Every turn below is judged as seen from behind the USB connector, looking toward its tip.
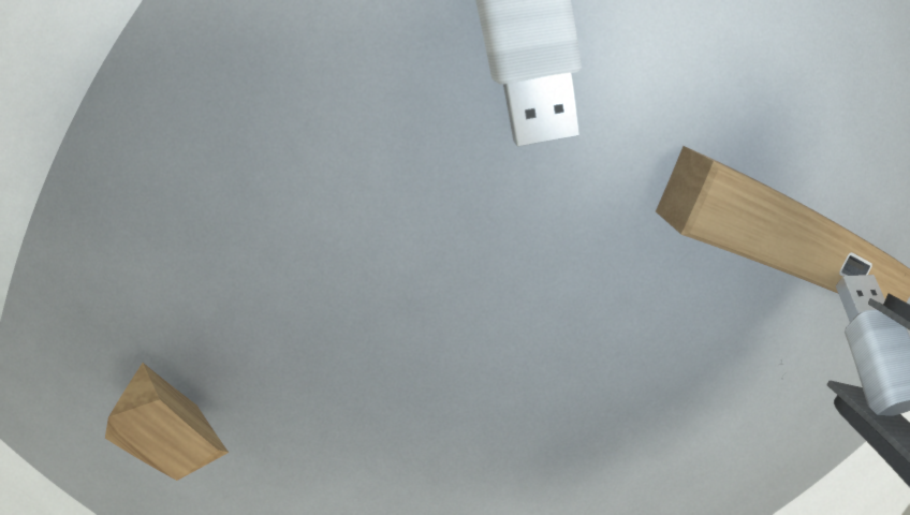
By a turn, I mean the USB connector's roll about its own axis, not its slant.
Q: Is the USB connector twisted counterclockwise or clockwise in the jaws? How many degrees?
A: Counterclockwise, 23°
